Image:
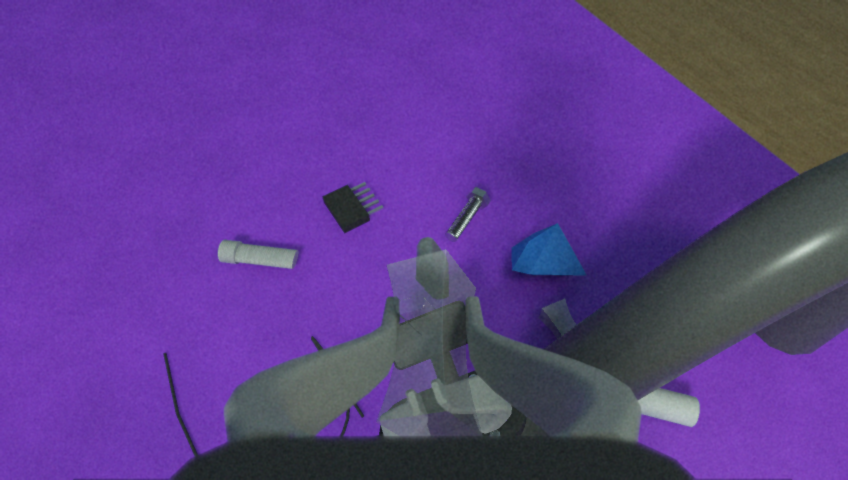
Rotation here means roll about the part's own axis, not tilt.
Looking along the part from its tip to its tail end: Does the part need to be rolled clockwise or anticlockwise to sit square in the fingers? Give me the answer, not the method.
Anticlockwise
